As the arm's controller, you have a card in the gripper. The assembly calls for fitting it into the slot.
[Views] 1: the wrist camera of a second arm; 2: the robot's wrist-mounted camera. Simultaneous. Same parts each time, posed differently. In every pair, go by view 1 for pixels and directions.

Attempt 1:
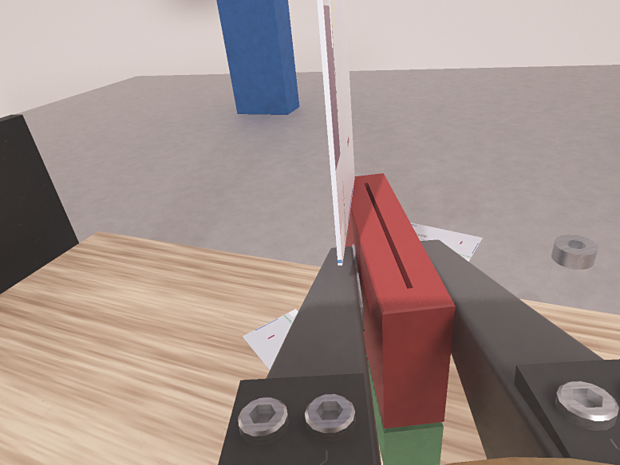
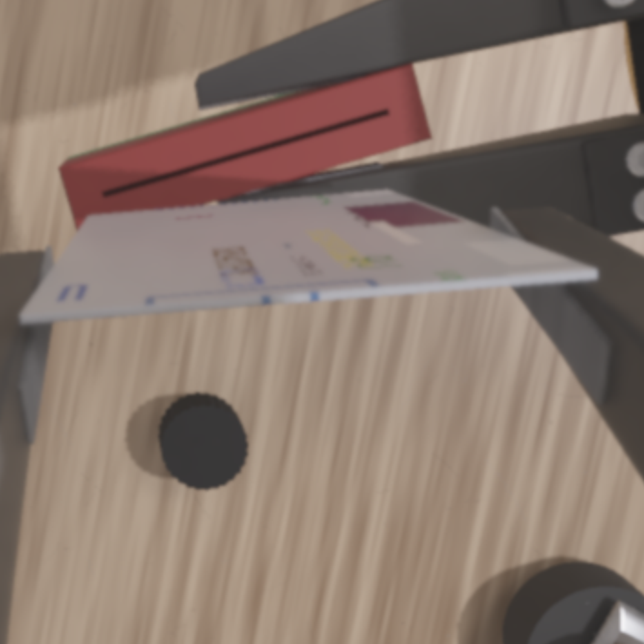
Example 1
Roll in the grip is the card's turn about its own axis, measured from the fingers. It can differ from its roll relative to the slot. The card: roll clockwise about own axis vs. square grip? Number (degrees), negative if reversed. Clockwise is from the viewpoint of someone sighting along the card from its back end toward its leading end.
0
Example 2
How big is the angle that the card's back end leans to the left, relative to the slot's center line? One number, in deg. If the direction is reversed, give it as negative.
0
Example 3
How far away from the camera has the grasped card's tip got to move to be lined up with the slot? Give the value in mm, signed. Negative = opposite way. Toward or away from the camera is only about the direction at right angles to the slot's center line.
-3.0
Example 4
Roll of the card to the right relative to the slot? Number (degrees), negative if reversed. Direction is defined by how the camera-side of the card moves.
-11
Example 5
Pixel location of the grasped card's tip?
(348, 212)
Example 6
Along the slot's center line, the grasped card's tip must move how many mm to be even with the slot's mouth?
2.3 mm

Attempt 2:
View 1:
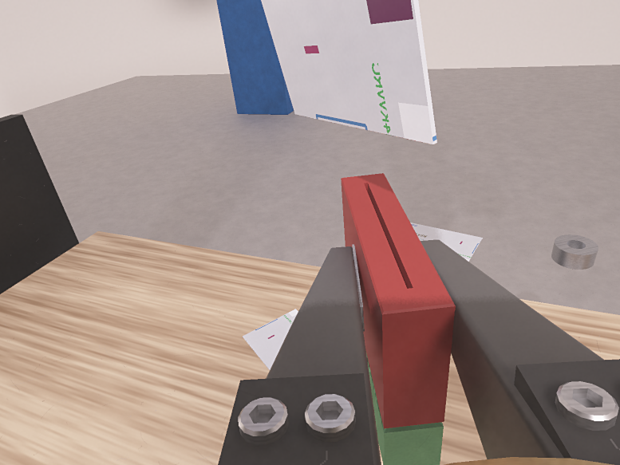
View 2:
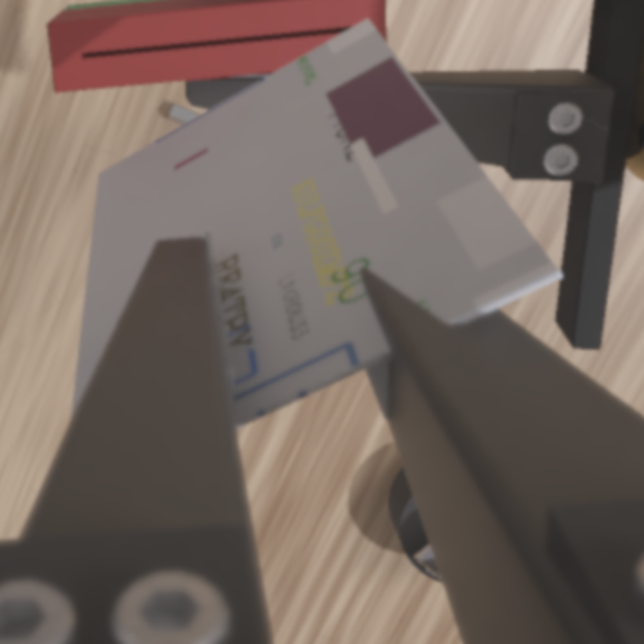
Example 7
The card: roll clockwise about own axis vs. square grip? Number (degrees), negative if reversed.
-27
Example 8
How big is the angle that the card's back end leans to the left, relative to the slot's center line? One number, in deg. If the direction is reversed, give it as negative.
10
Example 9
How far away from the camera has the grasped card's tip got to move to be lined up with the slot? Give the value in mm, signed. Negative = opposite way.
1.3
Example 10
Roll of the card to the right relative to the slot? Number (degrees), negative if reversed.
26
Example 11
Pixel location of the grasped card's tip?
(350, 125)
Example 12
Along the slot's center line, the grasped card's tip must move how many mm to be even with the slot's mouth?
26.7 mm

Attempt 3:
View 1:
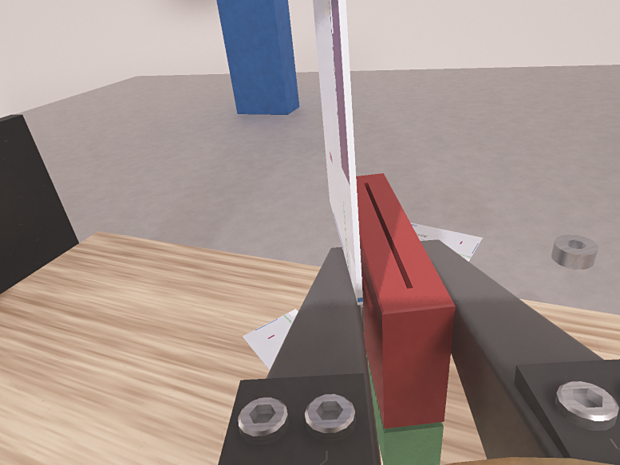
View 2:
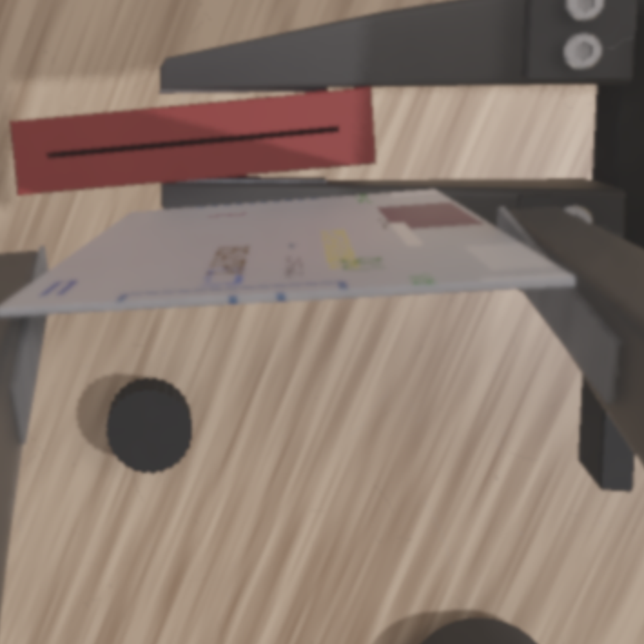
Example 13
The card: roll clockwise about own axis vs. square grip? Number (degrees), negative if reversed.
0
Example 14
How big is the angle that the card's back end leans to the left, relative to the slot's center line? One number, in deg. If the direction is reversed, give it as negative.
1
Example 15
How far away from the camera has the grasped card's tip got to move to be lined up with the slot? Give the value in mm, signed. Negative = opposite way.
16.2
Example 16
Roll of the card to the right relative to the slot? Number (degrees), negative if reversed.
0
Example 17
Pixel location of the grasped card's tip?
(342, 240)
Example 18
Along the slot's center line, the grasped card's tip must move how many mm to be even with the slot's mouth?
5.6 mm

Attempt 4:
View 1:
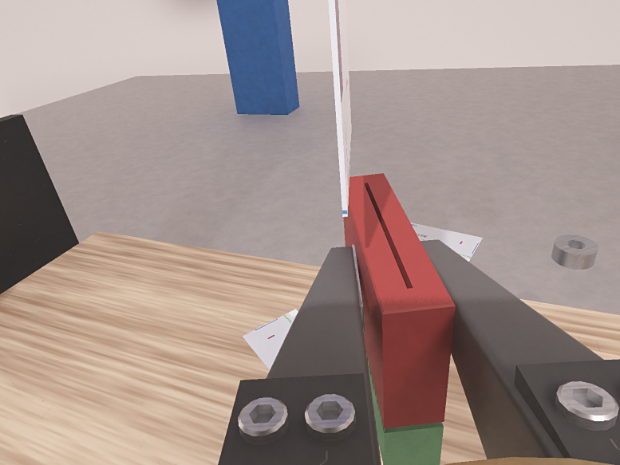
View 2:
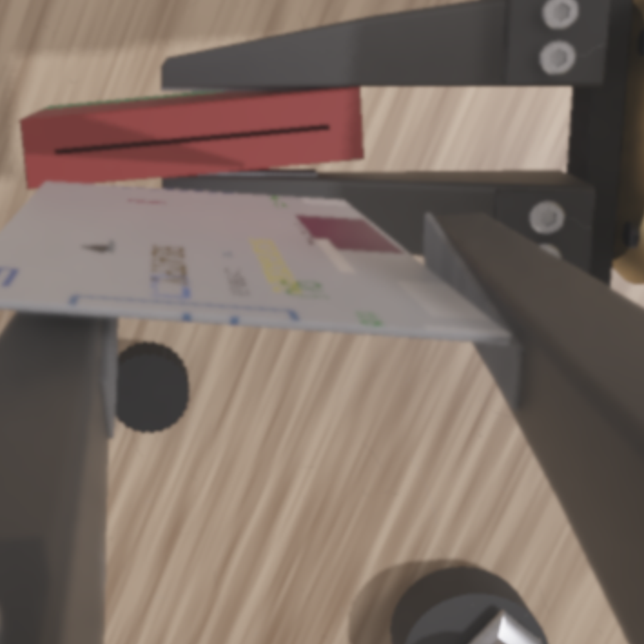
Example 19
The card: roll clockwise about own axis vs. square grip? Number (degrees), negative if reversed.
9
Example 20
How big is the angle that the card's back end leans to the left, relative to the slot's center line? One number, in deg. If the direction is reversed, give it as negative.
0
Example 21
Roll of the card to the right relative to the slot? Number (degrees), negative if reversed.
-9
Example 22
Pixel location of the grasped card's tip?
(348, 163)
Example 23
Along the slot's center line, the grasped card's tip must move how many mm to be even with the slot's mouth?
17.4 mm
